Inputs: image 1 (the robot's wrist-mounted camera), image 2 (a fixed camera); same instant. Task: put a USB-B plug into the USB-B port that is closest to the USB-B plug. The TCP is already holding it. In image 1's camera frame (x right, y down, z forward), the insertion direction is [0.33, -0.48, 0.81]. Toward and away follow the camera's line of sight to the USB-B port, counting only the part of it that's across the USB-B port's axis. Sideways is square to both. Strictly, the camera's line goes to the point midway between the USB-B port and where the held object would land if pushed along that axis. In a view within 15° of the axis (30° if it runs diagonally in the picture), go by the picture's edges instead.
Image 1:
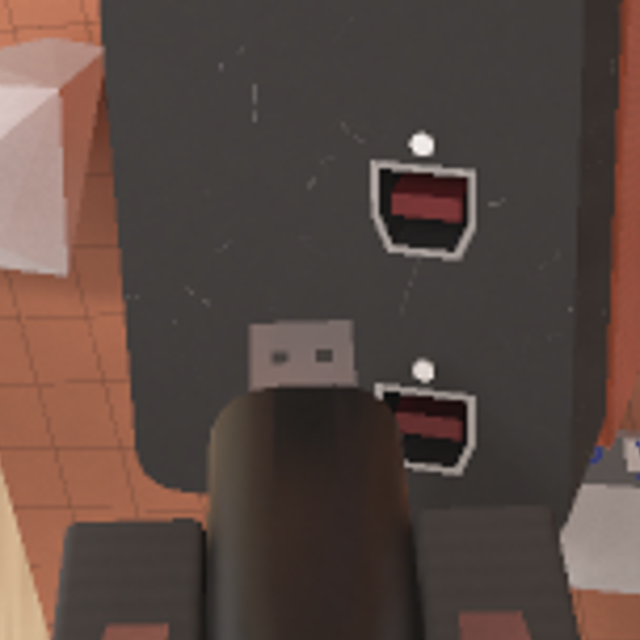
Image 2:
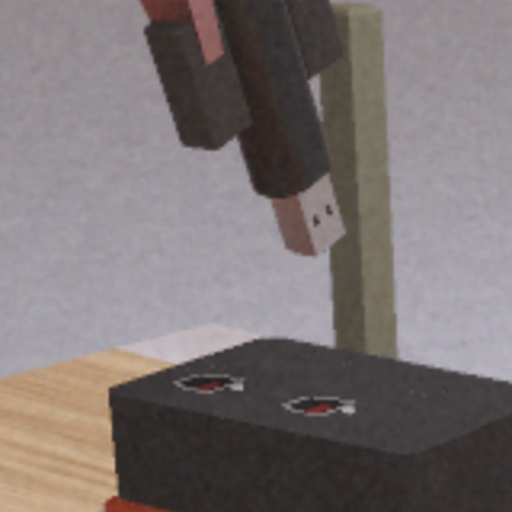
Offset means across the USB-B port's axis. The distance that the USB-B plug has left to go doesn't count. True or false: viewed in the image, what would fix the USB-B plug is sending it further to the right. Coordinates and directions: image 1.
True
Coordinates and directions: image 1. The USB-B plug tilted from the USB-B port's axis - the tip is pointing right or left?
left
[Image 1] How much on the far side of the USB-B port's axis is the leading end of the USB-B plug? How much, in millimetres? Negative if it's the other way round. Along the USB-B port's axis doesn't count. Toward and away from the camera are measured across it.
2.5
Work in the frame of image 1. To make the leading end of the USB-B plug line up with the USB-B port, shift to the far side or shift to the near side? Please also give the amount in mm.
2.5 mm to the near side
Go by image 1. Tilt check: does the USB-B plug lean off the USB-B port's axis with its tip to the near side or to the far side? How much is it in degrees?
8 degrees to the far side
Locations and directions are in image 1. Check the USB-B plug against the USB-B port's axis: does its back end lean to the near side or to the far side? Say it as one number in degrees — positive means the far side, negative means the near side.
-8
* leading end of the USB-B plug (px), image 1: (302, 359)
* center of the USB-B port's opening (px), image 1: (423, 210)
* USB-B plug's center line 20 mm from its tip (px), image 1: (307, 498)
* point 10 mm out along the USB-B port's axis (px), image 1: (394, 260)
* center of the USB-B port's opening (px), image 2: (316, 405)
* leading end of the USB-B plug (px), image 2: (313, 243)
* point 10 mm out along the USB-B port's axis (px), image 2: (312, 347)
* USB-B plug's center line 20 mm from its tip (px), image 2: (279, 132)
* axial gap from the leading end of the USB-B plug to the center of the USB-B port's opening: 26.6 mm
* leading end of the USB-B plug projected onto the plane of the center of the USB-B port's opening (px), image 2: (323, 399)
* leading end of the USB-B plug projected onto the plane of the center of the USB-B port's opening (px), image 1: (389, 218)
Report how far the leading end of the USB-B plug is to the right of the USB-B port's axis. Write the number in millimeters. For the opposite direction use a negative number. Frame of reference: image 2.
1.1
